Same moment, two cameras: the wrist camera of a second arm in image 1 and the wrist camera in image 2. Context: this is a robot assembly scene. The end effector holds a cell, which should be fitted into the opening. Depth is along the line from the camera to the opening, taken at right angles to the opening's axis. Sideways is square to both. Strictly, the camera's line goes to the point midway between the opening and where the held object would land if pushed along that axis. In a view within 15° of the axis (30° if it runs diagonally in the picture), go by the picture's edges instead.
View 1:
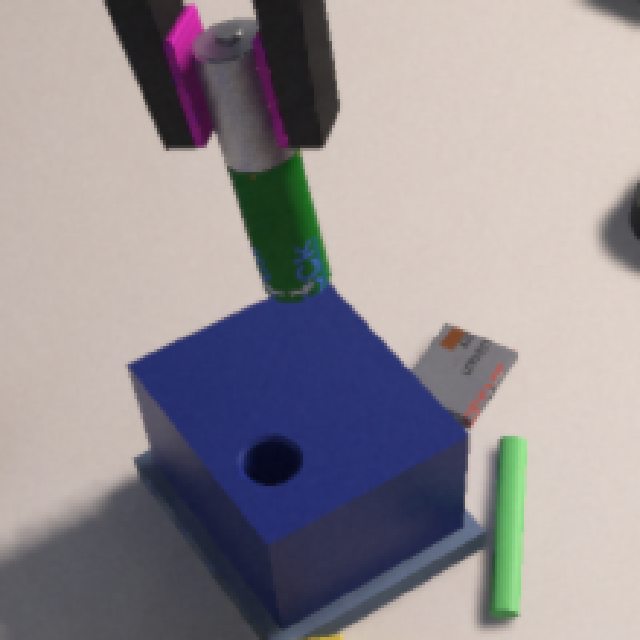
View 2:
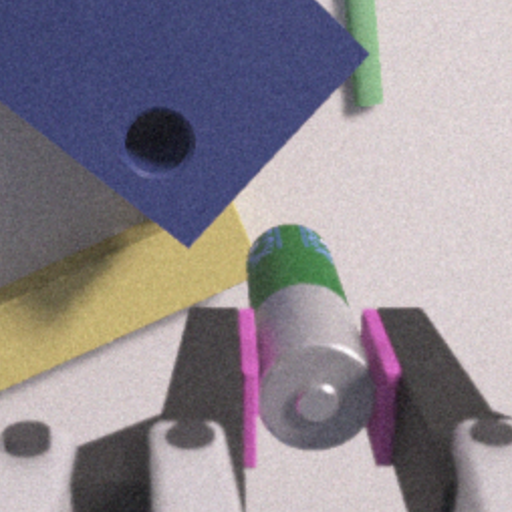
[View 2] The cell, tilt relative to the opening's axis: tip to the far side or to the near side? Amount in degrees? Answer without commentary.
far side, 8°
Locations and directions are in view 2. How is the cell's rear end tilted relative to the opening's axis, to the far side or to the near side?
near side
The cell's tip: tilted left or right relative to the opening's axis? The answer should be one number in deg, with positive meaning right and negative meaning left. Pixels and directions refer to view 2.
+7
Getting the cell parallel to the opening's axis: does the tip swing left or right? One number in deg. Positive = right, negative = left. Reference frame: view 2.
-7
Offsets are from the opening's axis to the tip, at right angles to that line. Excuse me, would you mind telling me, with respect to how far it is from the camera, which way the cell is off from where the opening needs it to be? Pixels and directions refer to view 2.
Too far from the camera
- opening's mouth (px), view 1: [270, 460]
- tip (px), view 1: [297, 281]
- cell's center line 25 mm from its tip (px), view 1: [266, 171]
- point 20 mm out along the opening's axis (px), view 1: [262, 407]
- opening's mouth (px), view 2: [158, 143]
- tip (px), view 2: [289, 264]
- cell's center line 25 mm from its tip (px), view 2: [300, 320]
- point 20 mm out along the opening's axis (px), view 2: [169, 168]
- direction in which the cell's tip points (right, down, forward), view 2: [0.00, -0.39, 0.92]
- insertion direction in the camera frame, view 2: [-0.18, -0.45, 0.88]
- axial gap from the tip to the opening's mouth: 66 mm
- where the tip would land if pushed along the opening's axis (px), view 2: [218, 156]
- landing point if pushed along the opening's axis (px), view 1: [318, 481]
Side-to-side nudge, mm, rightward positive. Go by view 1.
-11 mm
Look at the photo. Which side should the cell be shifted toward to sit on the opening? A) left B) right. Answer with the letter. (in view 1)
A
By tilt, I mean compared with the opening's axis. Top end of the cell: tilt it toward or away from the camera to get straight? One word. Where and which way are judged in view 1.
toward
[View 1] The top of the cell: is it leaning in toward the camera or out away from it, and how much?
Out away from the camera, 7 degrees
